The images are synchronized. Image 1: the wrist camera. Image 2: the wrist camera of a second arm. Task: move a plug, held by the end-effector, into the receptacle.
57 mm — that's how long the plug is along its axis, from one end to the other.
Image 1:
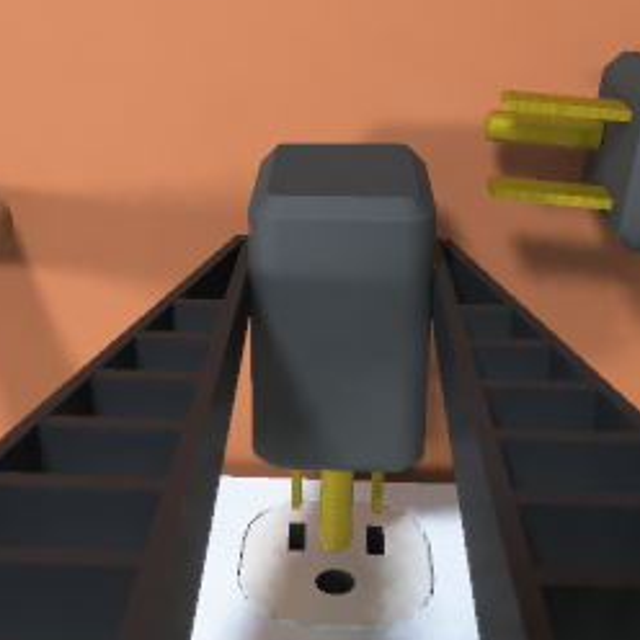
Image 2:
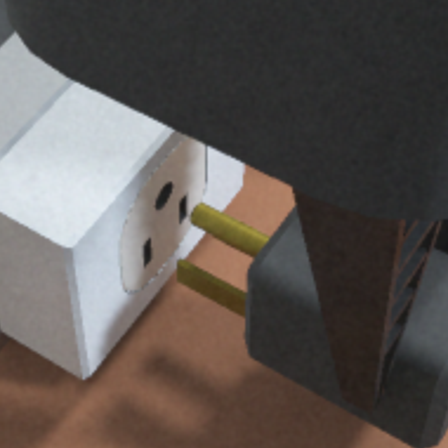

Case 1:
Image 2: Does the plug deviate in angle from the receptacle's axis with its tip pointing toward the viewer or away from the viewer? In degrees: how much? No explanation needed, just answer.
Away, 0.1°
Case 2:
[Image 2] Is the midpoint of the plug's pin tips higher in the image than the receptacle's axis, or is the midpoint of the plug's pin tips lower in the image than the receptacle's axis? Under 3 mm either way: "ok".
ok
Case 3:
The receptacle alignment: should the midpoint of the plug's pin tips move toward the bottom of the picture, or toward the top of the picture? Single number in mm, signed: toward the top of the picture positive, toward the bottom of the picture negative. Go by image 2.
0.0
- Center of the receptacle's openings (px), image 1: (335, 557)
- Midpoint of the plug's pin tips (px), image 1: (336, 520)
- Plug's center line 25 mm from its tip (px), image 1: (338, 377)
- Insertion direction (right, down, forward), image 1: [0.02, 0.93, 0.37]
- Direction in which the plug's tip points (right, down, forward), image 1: [0.02, 0.93, 0.37]
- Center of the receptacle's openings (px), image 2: (164, 214)
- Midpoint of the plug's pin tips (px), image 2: (195, 230)
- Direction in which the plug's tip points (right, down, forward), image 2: [-0.81, -0.43, 0.40]
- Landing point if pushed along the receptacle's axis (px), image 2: (164, 215)
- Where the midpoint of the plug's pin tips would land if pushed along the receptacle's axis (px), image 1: (335, 557)
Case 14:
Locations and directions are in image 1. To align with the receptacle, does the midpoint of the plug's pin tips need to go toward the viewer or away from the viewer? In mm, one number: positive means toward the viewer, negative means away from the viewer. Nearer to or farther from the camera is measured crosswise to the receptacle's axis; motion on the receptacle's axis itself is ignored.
0.1
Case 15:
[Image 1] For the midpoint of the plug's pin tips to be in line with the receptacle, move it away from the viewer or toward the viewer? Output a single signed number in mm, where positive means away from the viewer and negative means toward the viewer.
-0.1
